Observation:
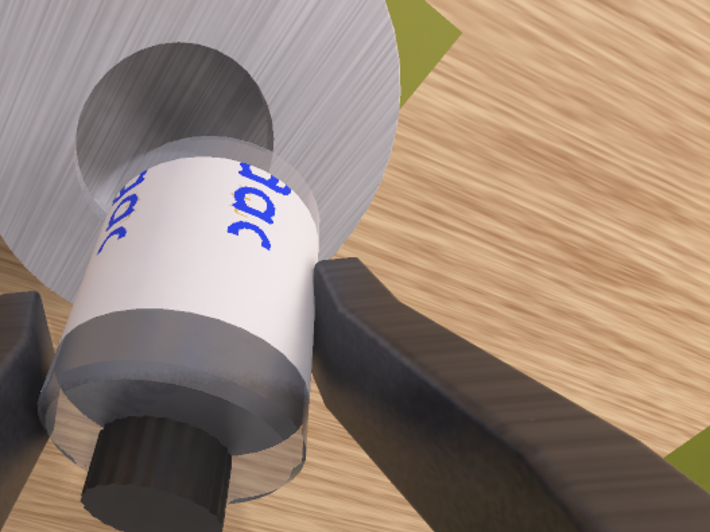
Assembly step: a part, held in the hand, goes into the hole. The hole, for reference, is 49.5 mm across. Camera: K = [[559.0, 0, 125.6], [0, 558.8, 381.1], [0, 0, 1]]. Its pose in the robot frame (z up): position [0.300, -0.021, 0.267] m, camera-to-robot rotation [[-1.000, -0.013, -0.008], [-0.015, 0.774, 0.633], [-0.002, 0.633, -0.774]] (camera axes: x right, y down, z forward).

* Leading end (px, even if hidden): (212, 225)
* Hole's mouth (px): (173, 157)
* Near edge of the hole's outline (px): (145, 48)
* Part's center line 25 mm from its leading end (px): (195, 304)
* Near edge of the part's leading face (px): (187, 142)
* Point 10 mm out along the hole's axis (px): (175, 170)
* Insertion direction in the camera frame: [0.00, -0.63, 0.77]
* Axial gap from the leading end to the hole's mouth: 19.1 mm
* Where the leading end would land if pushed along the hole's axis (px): (204, 194)
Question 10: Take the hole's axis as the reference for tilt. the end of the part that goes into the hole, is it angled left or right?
right
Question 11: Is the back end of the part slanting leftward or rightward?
It slants leftward.
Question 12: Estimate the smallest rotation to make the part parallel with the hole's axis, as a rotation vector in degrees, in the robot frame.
[17, -13, 0]
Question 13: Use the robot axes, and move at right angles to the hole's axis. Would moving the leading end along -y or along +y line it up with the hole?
-y
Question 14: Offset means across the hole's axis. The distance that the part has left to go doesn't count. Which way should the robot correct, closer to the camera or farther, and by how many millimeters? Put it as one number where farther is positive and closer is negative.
-11.6 mm
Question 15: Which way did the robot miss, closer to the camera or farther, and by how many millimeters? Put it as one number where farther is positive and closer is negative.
+11.6 mm
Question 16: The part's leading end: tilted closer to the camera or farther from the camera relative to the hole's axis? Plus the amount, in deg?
13 degrees closer
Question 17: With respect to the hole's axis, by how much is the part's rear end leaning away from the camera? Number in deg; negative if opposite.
13
